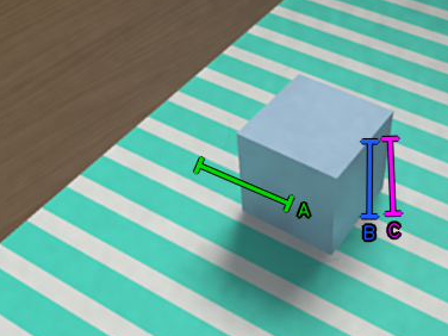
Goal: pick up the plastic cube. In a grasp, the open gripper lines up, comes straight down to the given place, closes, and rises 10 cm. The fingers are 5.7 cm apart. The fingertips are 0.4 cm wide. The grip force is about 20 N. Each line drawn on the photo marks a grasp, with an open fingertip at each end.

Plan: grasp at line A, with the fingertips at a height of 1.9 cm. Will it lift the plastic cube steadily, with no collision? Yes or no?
No
